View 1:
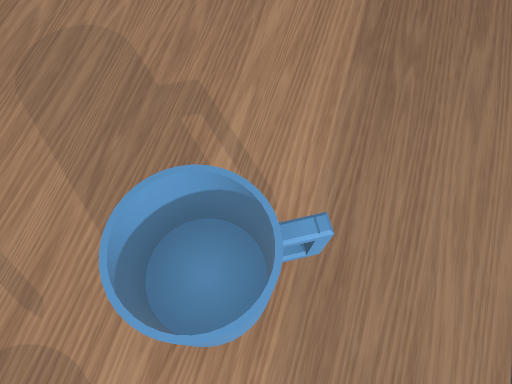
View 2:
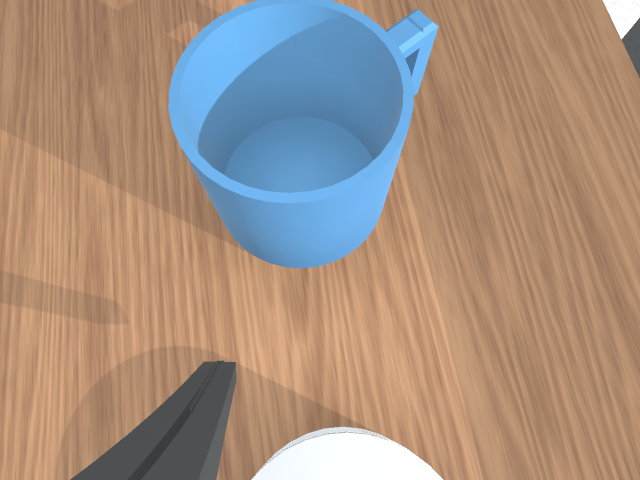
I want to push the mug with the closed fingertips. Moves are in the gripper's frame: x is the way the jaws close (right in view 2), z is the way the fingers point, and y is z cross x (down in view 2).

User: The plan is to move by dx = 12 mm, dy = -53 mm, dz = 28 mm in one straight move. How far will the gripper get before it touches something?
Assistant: About 48 mm

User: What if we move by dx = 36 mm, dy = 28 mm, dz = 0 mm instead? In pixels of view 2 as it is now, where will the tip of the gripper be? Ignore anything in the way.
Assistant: (317, 440)
